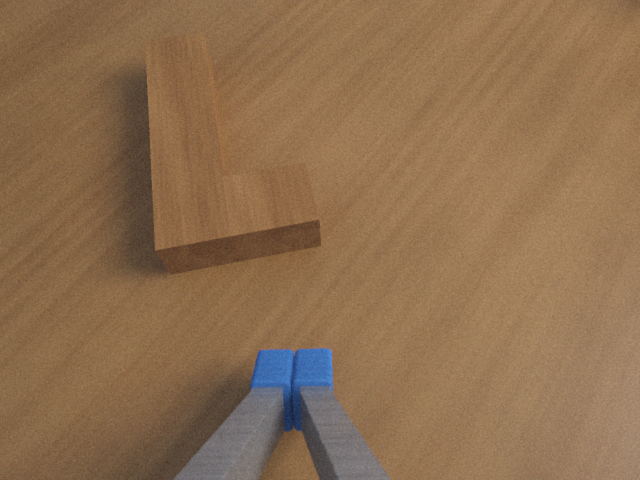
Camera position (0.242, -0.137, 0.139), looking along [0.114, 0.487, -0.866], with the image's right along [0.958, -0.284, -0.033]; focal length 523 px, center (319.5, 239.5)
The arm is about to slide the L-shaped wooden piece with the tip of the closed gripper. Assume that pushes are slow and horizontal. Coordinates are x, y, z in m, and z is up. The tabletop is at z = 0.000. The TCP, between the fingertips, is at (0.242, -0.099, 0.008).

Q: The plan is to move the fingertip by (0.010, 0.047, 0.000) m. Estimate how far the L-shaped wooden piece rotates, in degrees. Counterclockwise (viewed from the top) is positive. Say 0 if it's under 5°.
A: 7
